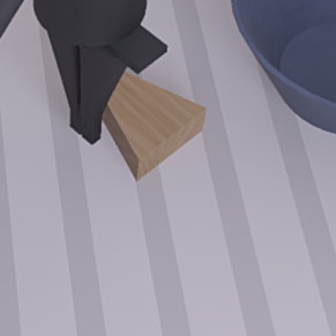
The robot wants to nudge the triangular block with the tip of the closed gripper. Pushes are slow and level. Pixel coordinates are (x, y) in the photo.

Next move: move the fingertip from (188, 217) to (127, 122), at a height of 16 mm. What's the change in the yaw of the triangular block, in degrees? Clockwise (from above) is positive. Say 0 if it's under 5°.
25
